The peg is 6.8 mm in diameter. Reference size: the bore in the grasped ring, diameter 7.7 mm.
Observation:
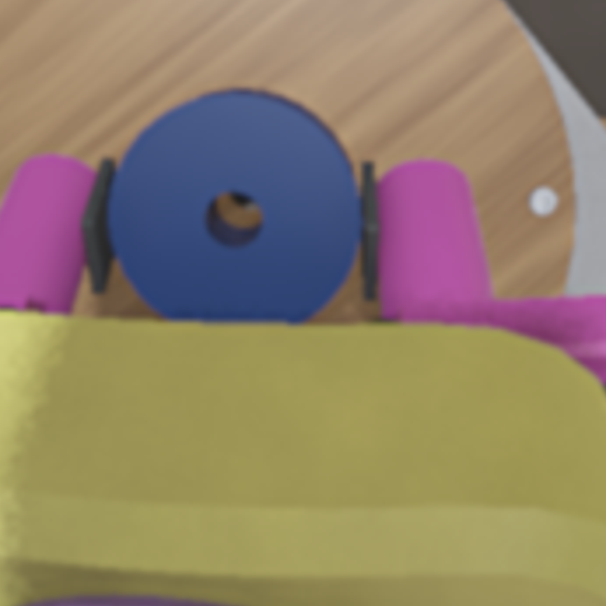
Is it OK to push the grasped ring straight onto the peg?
Yes. It's lined up and straight, so push it straight on.
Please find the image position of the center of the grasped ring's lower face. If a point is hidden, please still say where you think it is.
[243, 202]
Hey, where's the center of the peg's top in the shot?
[248, 189]
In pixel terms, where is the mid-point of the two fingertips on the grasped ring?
[238, 195]
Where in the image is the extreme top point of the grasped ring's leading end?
[242, 87]
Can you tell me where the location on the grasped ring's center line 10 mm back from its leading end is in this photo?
[236, 214]
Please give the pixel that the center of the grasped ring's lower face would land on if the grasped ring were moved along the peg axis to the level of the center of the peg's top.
[247, 192]
